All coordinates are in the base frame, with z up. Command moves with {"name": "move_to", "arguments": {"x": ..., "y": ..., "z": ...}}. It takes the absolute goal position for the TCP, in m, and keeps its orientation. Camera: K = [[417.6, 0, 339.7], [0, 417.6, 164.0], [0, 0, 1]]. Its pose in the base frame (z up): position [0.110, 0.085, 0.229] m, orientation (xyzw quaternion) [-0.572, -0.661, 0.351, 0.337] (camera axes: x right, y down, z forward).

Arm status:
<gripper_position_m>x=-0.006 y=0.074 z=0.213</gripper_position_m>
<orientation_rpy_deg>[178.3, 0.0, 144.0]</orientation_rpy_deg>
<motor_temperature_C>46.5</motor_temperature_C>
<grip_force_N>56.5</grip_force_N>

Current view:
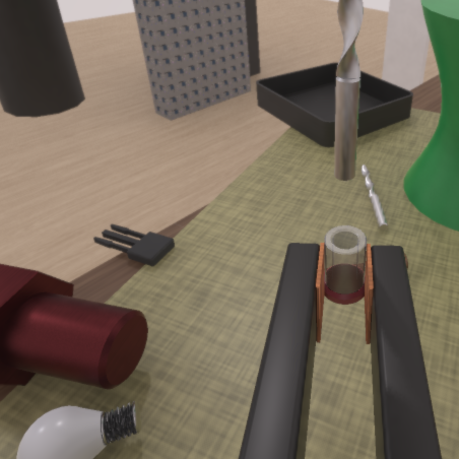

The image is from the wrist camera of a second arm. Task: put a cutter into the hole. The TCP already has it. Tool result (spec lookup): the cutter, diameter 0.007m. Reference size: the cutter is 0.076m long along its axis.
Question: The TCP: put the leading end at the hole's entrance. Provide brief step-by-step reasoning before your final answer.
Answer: Now at x=-0.006 y=0.074 z=0.213
Move by x=0.003 y=0.002 z=-0.024
x: -0.006 + 0.003 = -0.003
y: 0.074 + 0.002 = 0.076
z: 0.213 - 0.024 = 0.189
Final answer: {"name": "move_to", "arguments": {"x": -0.003, "y": 0.076, "z": 0.189}}
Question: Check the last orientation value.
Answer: [178.3, 0.0, 144.0]
